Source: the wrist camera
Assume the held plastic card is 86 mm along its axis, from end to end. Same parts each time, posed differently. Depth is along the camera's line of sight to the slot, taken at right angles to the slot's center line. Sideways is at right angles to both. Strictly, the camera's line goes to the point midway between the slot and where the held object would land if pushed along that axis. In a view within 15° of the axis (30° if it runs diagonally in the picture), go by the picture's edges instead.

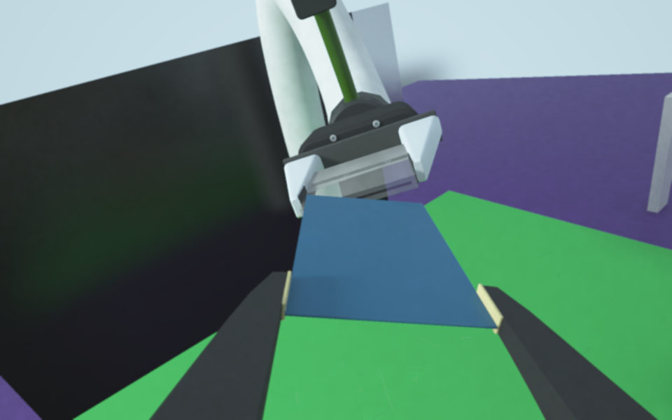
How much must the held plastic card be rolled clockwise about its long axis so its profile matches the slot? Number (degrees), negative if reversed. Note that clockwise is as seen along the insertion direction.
-24.0
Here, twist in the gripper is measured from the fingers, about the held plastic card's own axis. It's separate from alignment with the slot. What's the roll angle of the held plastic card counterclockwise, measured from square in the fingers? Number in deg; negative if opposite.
0.0
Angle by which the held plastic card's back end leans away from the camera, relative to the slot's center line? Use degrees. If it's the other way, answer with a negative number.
+1.3
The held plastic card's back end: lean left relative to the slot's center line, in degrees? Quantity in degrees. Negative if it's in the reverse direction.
-5.2
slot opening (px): (357, 198)
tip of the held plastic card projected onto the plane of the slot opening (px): (364, 192)
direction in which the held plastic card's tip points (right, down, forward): [-0.01, -0.38, 0.92]

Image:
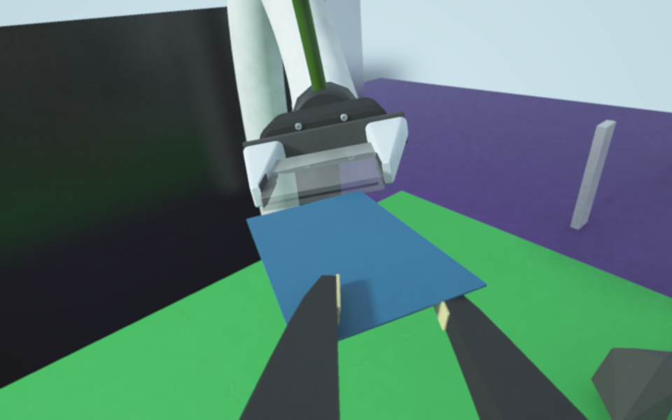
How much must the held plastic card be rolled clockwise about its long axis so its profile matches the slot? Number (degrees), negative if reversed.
-3.6
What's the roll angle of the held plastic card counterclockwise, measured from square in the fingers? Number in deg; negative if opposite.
+12.5
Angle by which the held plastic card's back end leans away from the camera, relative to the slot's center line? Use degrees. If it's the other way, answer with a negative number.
-3.9
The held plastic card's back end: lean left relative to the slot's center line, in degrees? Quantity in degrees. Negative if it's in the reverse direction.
-19.6
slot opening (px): (322, 193)
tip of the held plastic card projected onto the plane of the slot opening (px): (307, 197)
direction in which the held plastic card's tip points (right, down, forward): [-0.35, -0.34, 0.87]

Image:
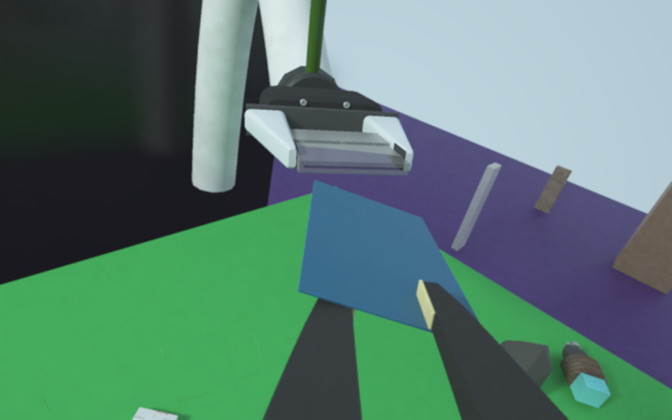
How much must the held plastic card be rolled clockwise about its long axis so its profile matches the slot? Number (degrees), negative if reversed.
-16.0
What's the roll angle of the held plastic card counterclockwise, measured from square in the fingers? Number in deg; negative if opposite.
-16.0
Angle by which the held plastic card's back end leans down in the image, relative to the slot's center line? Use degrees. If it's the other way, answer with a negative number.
-2.3
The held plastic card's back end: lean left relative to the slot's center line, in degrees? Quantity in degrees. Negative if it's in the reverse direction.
+10.1
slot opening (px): (355, 167)
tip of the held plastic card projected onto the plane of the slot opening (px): (354, 178)
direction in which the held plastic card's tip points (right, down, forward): [-0.01, -0.38, 0.92]

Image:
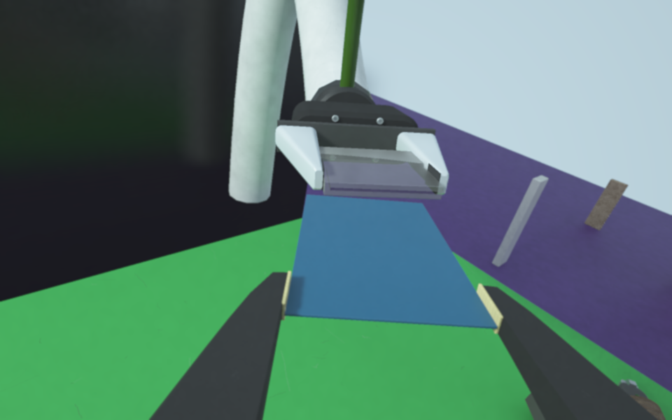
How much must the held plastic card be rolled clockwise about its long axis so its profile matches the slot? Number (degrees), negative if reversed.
-0.8
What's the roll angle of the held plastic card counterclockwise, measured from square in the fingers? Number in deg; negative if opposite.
0.0
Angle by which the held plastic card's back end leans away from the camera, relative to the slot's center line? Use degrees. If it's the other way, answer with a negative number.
-2.7
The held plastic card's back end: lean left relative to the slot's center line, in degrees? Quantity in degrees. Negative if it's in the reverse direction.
+3.4
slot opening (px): (384, 191)
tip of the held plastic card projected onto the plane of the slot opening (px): (360, 190)
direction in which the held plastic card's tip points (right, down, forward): [-0.01, -0.38, 0.92]

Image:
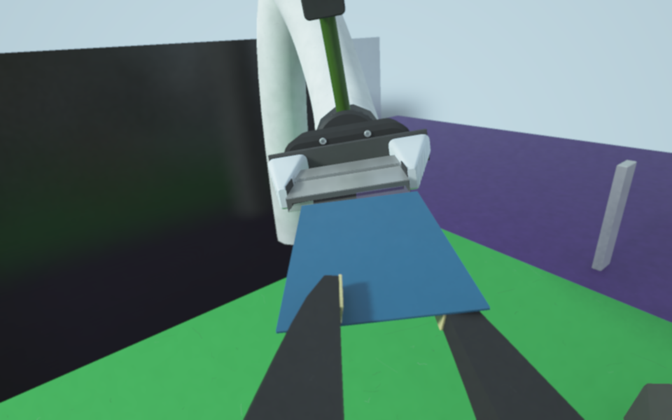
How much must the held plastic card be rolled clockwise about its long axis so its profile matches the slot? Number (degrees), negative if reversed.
-2.3
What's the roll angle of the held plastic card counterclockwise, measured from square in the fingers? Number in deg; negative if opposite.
+12.3
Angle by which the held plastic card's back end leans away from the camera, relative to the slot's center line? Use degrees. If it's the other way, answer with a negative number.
+5.4
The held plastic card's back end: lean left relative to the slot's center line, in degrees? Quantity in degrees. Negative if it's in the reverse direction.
-2.5
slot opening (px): (347, 196)
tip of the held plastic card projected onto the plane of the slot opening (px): (358, 195)
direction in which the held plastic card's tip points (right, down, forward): [-0.01, -0.38, 0.92]

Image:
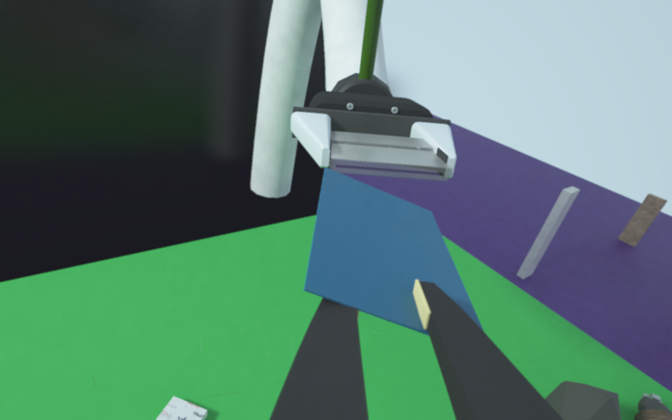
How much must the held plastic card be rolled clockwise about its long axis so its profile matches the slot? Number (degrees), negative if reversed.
-18.6
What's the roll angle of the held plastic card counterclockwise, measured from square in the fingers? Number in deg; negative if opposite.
-18.5
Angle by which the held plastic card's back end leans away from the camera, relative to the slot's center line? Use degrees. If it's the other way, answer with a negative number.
+2.6
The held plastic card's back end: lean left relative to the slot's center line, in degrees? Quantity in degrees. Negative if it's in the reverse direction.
+3.8
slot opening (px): (390, 170)
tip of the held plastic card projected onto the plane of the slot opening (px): (374, 178)
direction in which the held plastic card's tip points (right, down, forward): [0.03, -0.44, 0.90]

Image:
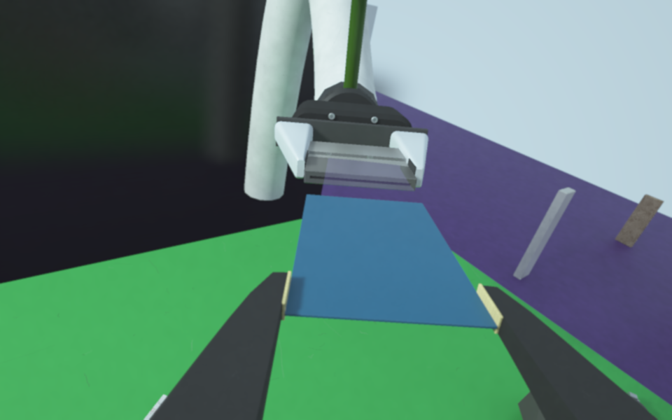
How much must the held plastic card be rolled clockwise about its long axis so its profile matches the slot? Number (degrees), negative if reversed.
0.0
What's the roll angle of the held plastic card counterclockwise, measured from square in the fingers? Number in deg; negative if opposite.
0.0
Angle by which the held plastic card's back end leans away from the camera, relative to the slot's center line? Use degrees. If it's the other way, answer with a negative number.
0.0
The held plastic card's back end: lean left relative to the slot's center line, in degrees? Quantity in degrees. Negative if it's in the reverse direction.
0.0
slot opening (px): (360, 180)
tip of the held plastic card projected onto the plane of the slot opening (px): (360, 180)
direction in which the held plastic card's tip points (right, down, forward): [-0.01, -0.38, 0.92]

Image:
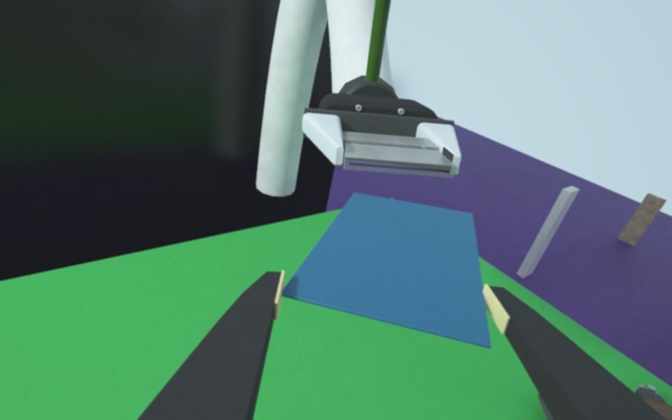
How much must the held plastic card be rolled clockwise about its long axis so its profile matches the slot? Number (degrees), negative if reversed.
0.0
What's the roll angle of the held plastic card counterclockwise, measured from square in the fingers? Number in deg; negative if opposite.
+0.1
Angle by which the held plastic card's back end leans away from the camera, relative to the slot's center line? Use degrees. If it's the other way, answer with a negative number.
-9.3
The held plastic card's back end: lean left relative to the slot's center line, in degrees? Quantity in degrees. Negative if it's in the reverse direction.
+13.7
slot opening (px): (399, 167)
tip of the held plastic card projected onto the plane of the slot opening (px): (398, 179)
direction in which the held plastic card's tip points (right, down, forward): [0.28, -0.36, 0.89]
